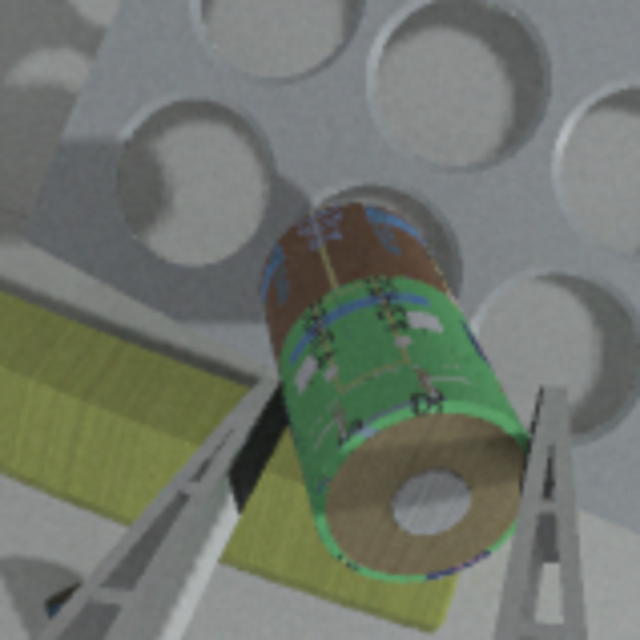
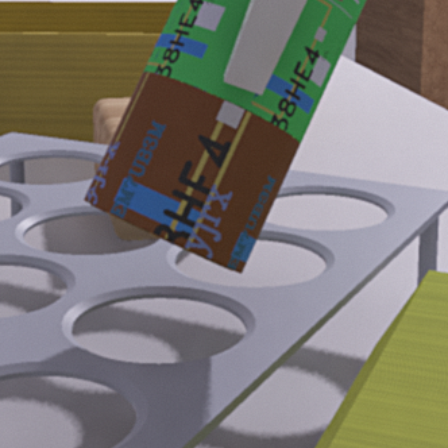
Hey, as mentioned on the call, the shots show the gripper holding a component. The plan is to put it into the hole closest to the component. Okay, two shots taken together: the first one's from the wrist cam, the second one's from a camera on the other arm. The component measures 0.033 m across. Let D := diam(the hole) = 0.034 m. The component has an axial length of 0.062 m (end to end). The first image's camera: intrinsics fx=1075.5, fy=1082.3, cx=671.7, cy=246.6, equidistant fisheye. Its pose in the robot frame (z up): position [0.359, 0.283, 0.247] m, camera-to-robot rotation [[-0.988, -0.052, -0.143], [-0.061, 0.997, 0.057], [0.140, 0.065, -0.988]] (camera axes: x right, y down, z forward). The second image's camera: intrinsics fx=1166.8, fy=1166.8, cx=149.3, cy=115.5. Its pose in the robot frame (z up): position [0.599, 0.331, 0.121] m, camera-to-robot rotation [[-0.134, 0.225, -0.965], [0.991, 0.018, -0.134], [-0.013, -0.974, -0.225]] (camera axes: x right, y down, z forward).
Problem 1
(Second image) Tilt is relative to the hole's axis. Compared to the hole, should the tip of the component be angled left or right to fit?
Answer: Right.
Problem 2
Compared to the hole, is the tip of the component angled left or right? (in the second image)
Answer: Left.
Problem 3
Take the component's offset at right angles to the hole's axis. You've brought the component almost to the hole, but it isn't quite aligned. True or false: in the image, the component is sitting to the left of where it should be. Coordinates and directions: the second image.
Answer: False
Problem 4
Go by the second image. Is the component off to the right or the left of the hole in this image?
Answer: The right
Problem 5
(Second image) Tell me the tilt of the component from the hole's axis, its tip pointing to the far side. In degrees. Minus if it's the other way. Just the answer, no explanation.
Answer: -18
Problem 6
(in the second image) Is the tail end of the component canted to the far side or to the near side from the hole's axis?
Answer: Far side
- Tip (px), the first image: (347, 283)
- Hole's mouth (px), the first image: (369, 270)
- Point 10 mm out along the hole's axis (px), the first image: (362, 275)
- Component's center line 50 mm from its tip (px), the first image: (410, 451)
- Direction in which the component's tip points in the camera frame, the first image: [-0.43, -0.46, 0.78]
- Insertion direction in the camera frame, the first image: [-0.14, -0.07, 0.99]
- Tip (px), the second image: (161, 238)
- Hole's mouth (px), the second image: (158, 321)
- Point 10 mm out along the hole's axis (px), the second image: (158, 272)
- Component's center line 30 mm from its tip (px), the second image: (227, 95)
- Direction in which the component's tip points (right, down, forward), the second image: [-0.42, 0.90, -0.08]
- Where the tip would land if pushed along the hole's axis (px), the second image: (162, 325)
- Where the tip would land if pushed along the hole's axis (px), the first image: (361, 274)
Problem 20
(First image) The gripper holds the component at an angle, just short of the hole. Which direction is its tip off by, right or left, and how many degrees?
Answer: Left, 18 degrees
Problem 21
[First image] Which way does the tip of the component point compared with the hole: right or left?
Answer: Left
